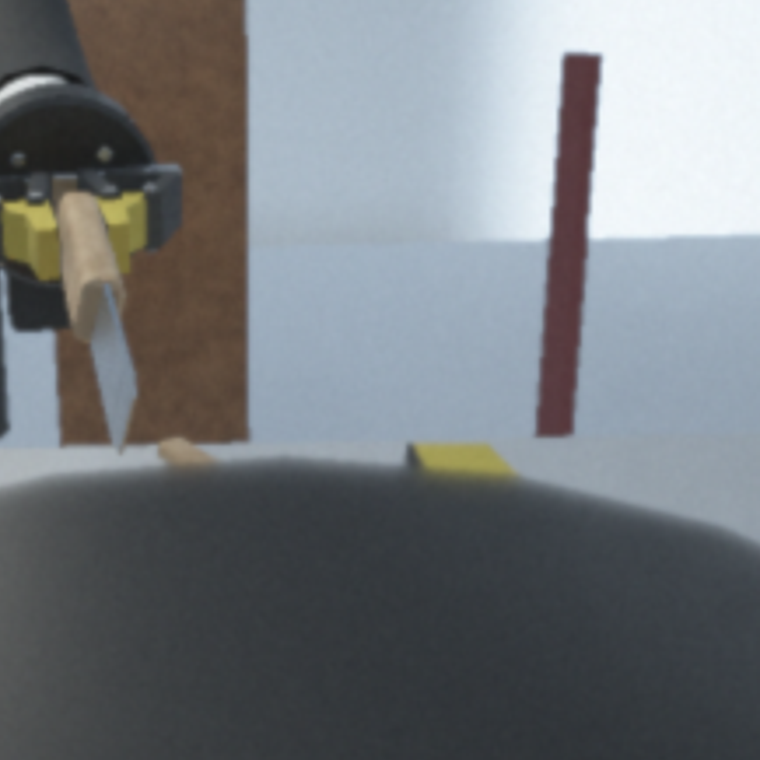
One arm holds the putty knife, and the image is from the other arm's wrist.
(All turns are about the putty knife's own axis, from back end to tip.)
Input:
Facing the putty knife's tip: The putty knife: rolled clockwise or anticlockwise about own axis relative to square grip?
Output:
Clockwise
